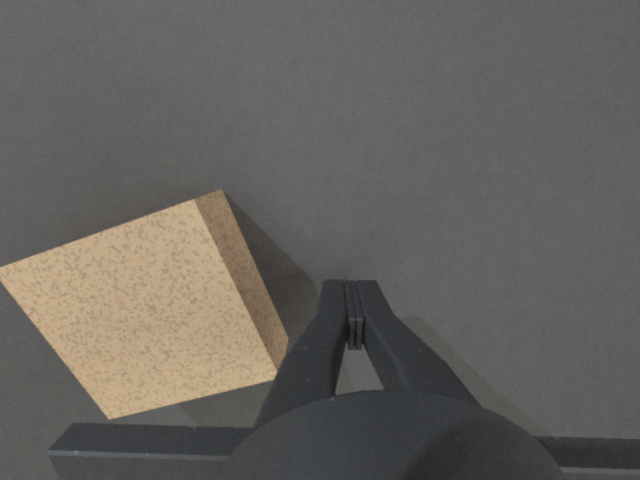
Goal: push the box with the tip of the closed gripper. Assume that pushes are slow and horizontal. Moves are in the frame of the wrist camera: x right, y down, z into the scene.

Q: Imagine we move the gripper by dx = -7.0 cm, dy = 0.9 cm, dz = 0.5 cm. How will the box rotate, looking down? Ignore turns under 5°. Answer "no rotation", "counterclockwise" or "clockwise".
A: no rotation

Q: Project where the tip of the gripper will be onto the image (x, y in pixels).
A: (202, 308)

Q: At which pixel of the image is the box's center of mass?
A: (162, 309)

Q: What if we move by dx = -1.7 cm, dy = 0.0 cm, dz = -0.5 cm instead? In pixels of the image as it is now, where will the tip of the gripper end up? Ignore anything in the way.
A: (311, 295)

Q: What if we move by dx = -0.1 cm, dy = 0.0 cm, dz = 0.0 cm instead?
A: (346, 292)

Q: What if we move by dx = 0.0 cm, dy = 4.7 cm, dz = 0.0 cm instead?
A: (349, 394)

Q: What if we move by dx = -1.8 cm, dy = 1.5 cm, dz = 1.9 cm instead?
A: (312, 314)

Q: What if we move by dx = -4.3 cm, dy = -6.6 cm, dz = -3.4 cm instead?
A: (230, 114)
